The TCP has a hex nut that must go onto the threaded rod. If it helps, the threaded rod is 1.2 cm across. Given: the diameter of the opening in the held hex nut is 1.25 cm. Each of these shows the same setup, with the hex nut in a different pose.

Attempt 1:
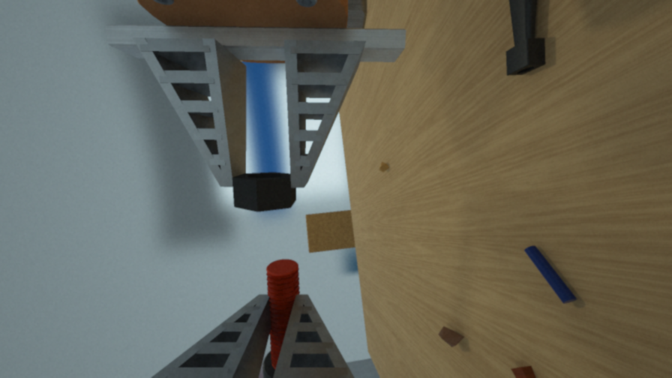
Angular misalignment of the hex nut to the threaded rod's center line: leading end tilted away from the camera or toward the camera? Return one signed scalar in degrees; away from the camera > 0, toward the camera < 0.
-1
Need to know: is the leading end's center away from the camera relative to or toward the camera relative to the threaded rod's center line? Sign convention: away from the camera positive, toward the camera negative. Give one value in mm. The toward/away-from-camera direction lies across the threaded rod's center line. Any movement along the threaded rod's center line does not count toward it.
+4
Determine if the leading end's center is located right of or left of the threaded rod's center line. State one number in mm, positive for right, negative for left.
-4
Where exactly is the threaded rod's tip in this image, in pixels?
(282, 266)
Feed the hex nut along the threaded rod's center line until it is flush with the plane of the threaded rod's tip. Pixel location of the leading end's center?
(270, 262)

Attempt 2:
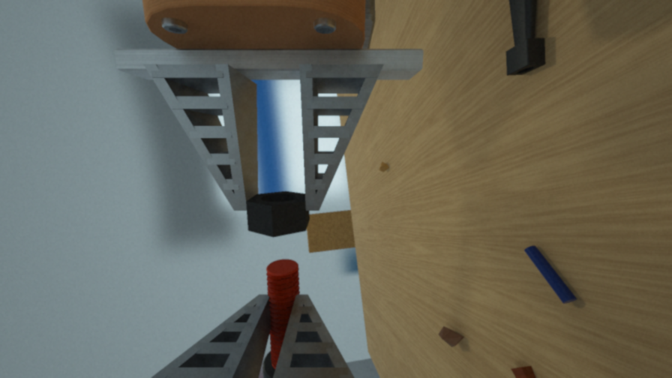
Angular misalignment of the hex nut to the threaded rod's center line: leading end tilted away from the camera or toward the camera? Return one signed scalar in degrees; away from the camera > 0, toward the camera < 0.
0
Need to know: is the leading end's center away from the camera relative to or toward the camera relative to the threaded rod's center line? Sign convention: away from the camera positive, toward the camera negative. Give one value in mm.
0
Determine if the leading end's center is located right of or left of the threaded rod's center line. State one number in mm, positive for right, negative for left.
0
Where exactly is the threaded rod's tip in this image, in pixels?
(282, 266)
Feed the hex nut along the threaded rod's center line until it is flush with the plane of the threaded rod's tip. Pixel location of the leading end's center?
(282, 266)

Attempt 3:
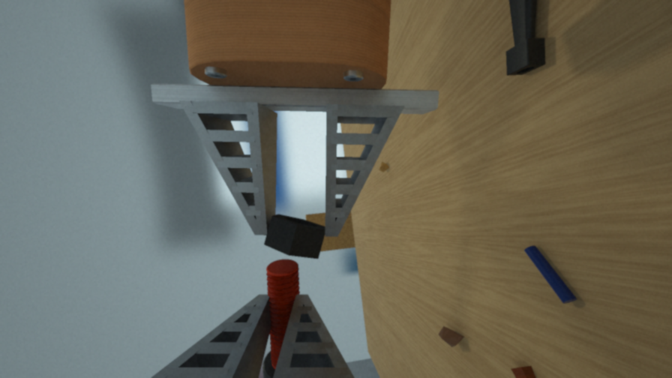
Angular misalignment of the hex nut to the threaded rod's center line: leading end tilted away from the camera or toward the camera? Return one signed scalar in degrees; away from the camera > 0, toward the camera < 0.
-11
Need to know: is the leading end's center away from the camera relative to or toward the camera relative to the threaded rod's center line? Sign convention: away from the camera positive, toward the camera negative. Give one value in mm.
0
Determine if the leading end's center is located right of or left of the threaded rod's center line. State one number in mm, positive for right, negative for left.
+4
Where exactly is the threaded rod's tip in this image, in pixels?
(282, 266)
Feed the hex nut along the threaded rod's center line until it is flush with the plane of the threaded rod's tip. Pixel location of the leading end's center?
(293, 264)

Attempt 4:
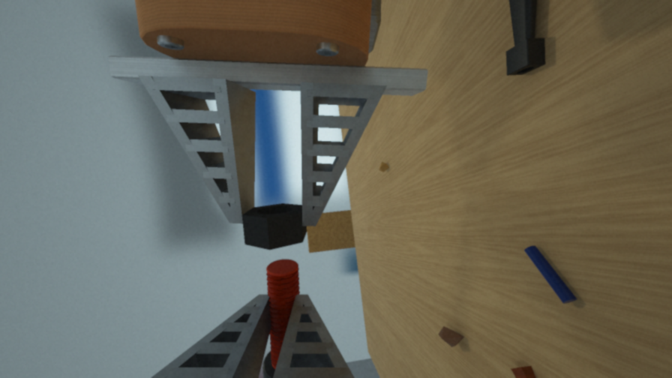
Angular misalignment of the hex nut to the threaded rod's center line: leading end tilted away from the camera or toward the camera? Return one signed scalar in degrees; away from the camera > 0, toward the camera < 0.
-3
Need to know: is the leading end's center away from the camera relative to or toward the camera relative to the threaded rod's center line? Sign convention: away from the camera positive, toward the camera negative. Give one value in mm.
-1
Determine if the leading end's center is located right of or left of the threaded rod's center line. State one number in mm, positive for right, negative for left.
-1
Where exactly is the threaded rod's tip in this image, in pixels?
(282, 266)
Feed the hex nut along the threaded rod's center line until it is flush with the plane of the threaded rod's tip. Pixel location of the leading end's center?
(279, 267)

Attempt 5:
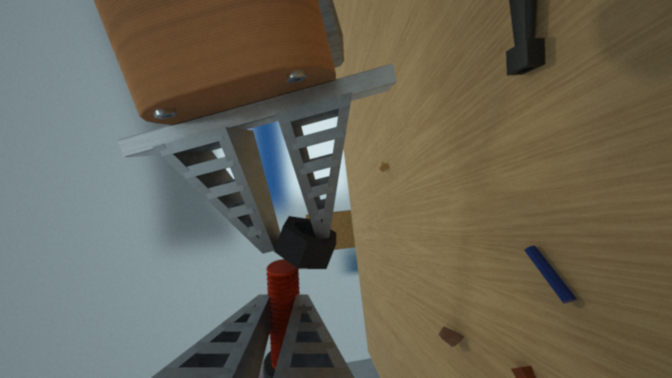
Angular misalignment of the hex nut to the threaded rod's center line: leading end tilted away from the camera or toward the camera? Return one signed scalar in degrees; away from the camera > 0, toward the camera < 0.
+4
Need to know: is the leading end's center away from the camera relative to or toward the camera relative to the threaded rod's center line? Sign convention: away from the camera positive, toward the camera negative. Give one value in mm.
+1
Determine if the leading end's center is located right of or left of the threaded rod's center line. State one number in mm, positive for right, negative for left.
+7
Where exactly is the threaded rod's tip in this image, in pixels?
(282, 266)
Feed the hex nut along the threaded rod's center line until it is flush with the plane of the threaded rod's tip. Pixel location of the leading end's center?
(302, 263)

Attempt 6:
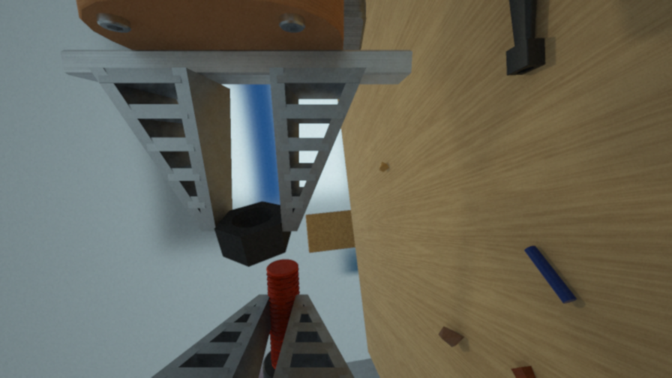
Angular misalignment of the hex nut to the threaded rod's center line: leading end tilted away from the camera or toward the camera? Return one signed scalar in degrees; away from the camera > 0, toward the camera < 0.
+10
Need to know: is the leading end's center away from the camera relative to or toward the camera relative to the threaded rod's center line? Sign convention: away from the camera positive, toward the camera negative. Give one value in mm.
-7
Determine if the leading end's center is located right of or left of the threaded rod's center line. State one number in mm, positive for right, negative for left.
-7
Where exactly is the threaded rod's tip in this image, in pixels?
(282, 266)
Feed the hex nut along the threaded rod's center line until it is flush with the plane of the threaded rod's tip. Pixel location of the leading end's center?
(261, 278)

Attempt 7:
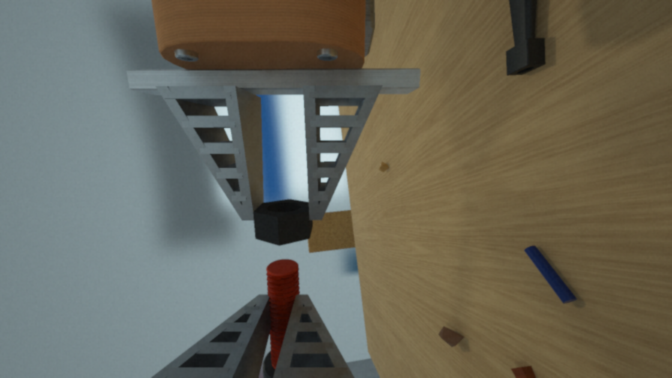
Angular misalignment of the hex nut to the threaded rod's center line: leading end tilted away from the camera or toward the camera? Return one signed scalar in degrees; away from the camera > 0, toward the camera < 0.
+2
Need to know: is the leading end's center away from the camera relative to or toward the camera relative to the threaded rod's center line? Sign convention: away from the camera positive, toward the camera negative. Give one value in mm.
+4
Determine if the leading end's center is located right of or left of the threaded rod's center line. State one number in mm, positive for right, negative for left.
+2
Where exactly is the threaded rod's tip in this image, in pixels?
(282, 266)
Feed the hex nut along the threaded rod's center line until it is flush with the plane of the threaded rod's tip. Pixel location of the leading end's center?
(286, 260)

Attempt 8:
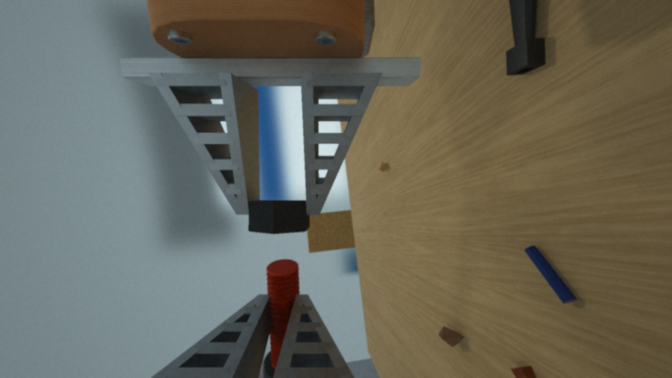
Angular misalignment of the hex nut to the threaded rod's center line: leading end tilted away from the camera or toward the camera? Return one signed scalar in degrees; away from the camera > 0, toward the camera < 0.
-12
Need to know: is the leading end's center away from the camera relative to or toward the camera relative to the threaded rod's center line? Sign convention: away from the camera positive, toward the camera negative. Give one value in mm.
0
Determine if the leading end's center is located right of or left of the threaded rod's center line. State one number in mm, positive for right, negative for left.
0
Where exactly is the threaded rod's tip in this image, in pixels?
(282, 266)
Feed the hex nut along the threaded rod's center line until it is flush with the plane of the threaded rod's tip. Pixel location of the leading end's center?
(282, 266)
